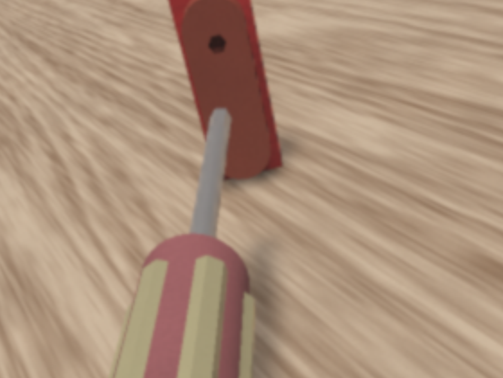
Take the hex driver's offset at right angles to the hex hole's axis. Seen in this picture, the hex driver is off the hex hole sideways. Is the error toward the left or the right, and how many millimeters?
Toward the right, 2.0 mm
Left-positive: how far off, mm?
-2.0 mm
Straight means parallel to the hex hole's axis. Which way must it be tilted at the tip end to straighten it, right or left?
left
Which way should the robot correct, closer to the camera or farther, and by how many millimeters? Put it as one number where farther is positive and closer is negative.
-3.4 mm
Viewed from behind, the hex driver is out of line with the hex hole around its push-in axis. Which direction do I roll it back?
Counterclockwise
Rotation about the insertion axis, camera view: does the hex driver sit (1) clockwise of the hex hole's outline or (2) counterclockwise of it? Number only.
1
